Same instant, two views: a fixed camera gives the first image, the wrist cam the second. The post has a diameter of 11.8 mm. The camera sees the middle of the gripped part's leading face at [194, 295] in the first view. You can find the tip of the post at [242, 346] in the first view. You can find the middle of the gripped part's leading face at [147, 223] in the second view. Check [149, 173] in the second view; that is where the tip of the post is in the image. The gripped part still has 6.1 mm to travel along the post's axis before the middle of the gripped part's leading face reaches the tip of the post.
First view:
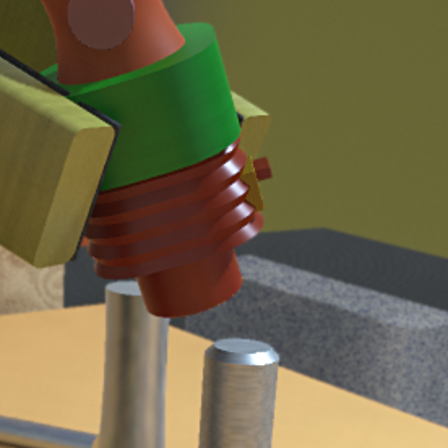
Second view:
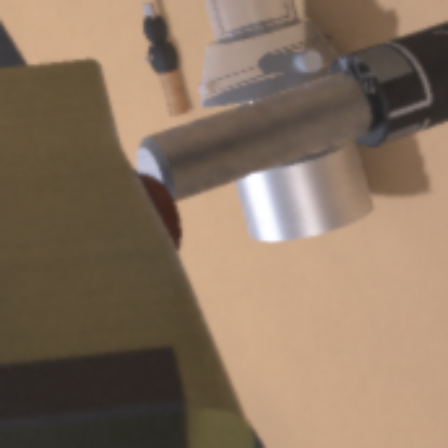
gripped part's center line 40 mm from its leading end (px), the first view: [116, 44]
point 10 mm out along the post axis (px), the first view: [246, 282]
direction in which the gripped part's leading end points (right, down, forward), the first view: [0.27, 0.82, 0.51]
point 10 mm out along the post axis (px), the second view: [95, 192]
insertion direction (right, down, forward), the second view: [0.91, -0.26, 0.31]
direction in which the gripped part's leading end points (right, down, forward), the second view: [0.80, -0.03, 0.60]
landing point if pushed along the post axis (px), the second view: [181, 211]
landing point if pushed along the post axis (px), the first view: [192, 332]

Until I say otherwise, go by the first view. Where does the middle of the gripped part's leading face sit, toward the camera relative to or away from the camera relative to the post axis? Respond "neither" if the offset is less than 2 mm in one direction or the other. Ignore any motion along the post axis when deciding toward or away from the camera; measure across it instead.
away

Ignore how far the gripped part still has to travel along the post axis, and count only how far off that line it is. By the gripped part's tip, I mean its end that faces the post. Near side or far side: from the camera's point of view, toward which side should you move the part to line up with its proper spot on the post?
Near side

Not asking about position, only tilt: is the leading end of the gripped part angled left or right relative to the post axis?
right

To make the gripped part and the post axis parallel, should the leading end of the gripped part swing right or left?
left

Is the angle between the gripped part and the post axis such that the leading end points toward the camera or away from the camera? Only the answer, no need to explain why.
away

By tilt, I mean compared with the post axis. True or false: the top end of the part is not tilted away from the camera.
True

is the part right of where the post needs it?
no
